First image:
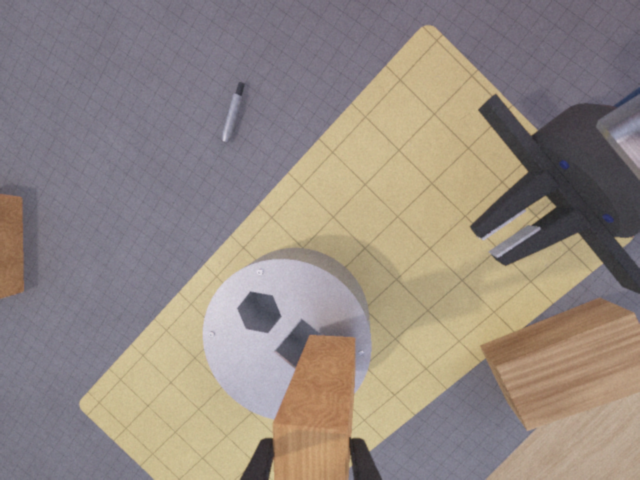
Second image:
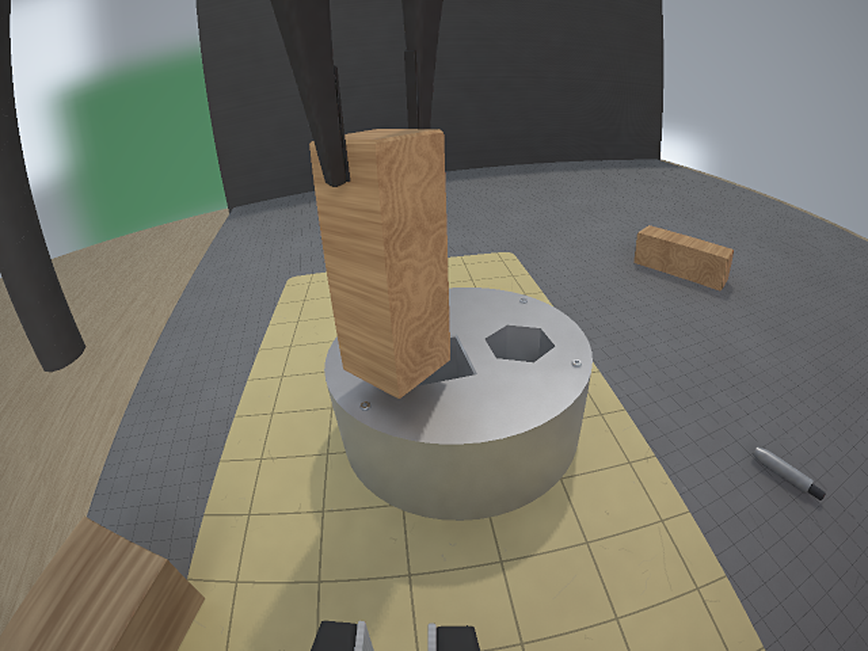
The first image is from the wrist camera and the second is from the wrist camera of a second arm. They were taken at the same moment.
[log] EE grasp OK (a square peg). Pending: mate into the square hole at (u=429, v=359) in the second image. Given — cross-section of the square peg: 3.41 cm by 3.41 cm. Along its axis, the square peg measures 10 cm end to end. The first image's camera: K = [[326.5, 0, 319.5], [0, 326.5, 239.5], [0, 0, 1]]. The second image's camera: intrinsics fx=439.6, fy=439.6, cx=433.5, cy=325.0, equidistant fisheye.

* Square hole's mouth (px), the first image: (305, 349)
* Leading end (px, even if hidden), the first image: (332, 357)
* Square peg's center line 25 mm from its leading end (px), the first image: (328, 374)
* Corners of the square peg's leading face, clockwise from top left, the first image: (311, 335), (354, 338), (353, 378), (311, 375)
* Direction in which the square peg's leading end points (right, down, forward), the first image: [0.14, -0.13, 0.98]
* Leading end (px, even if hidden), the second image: (397, 366)
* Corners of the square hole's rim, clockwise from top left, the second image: (389, 346), (455, 335), (474, 373), (399, 387)
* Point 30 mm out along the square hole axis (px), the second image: (424, 305)
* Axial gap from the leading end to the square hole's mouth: 9.1 mm
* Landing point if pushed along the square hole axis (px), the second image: (399, 382)
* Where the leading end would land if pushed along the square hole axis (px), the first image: (333, 351)
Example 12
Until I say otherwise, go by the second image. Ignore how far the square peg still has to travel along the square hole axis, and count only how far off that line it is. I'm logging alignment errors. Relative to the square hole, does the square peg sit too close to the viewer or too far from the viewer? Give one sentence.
It sits too close to the viewer.
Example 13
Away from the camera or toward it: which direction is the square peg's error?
Toward the camera.
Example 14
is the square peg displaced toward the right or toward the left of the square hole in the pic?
toward the left
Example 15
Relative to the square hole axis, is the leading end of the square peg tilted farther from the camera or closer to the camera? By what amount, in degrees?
0 degrees
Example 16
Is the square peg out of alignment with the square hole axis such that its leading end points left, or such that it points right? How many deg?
2 degrees left
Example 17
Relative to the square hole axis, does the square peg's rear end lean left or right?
Right
